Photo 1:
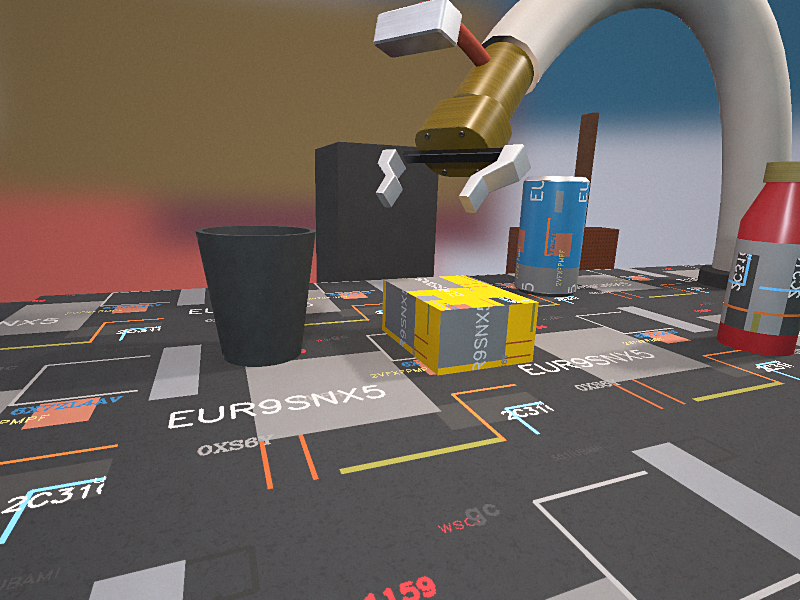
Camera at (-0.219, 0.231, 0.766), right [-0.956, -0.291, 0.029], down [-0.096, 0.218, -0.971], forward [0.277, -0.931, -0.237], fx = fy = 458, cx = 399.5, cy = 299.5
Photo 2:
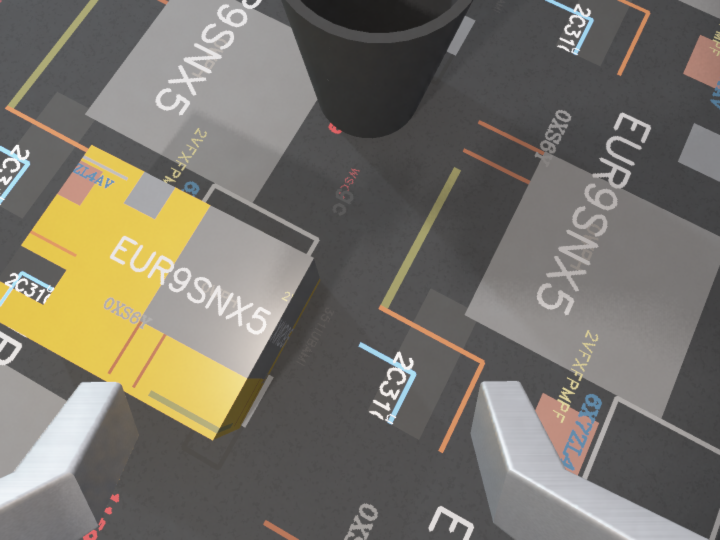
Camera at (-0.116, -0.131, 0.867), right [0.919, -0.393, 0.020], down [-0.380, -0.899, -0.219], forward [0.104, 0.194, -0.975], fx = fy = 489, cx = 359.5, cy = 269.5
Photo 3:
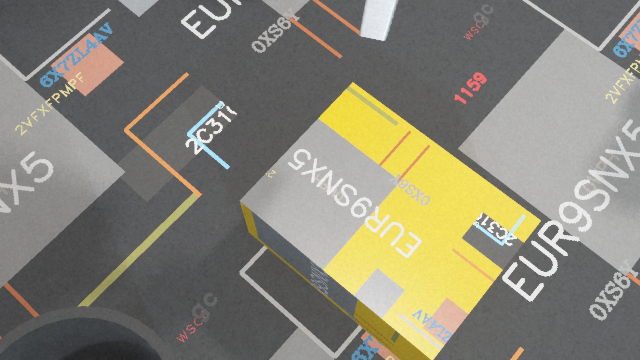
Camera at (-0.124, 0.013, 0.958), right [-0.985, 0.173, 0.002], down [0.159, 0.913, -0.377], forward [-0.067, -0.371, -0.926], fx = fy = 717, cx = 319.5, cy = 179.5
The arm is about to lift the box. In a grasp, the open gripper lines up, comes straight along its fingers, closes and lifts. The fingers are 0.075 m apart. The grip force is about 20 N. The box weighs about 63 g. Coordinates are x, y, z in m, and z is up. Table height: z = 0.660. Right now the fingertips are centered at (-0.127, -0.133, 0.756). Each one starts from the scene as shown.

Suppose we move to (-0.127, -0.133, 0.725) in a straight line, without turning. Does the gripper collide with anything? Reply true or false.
false

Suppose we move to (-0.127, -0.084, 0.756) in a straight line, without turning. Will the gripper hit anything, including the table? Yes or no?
No

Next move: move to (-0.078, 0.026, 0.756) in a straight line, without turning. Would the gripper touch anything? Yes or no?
No
